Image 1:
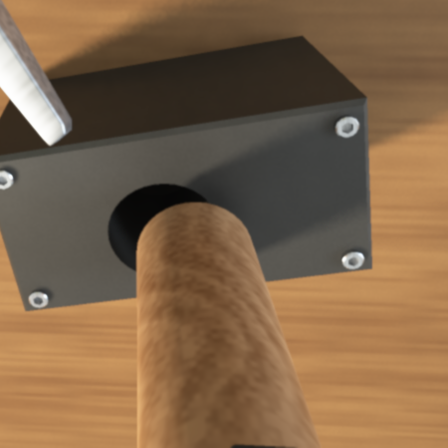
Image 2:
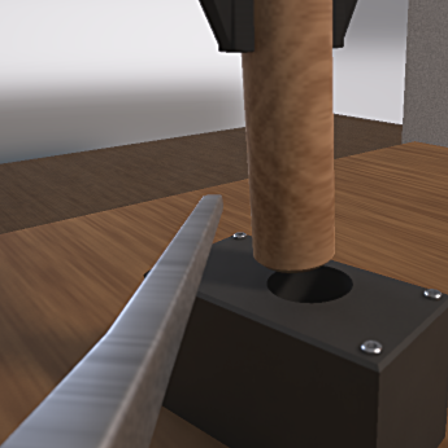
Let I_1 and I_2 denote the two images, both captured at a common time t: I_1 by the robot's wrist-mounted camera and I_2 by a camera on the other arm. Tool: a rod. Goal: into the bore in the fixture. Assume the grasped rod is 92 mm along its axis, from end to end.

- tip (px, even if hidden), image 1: (193, 248)
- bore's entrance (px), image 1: (163, 232)
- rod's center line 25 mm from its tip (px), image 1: (205, 321)
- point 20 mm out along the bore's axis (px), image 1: (168, 286)
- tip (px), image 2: (294, 256)
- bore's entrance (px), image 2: (309, 282)
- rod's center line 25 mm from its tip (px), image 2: (291, 186)
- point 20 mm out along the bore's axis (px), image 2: (309, 225)
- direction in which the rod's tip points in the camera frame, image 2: [0.03, 0.95, 0.31]
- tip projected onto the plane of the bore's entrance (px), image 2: (294, 276)
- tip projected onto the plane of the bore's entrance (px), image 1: (190, 230)

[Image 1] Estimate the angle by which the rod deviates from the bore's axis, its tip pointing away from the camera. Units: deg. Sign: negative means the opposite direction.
+3

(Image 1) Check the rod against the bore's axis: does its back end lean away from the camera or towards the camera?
towards

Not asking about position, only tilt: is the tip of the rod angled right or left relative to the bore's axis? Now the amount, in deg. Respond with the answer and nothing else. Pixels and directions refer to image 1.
0°

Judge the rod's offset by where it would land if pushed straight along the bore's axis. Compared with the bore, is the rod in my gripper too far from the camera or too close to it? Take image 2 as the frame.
It's too far from the camera.

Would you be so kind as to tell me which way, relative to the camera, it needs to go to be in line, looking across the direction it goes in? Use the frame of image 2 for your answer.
Toward the camera
